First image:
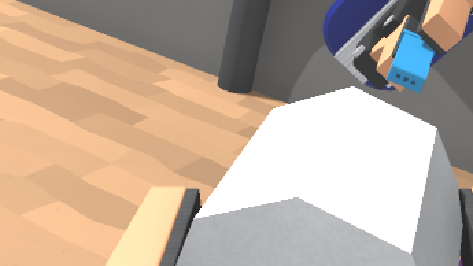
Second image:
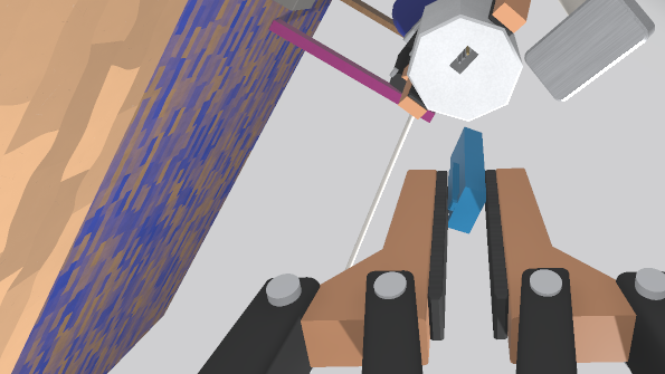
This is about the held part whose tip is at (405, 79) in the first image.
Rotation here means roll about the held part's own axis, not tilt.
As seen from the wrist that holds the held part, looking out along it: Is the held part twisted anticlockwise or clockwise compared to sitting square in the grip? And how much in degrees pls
22 degrees clockwise
